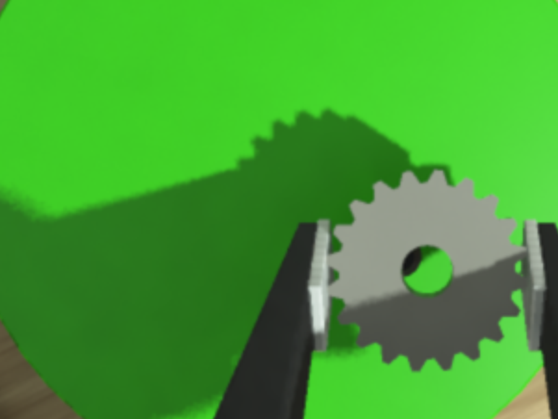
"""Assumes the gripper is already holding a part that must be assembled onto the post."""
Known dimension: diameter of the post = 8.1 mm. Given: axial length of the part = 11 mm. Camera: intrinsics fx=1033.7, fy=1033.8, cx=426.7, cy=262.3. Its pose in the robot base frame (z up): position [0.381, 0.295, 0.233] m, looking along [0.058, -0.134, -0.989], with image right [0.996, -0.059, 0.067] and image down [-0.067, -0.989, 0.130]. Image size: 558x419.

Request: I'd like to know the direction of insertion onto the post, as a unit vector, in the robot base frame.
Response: [0.00, 0.00, -1.00]
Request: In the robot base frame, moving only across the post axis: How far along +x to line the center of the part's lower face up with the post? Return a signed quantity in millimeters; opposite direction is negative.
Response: -4.7
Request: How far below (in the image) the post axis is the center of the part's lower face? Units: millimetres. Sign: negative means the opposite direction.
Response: +1.8
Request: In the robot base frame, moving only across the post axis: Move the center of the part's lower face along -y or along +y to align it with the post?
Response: +y
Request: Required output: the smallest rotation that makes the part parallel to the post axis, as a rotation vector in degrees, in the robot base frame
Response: [5, 4, 0]
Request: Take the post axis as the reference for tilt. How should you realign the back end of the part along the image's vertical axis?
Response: Tilt it down
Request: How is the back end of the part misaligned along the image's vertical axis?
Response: Tilted up
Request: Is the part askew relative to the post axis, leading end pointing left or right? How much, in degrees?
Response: right, 4°
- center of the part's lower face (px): (427, 268)
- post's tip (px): (400, 257)
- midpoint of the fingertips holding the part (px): (427, 249)
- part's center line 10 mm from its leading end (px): (427, 271)
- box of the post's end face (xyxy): [387, 244, 414, 270]
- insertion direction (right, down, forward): [-0.07, -0.13, 0.99]
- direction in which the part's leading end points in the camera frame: [0.00, -0.05, 1.00]
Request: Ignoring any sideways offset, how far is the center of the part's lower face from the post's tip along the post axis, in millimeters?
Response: Unclear from nearly end-on: probably 0 to 14 mm. A look from the side would settle it.
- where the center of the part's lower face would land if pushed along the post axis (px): (426, 266)
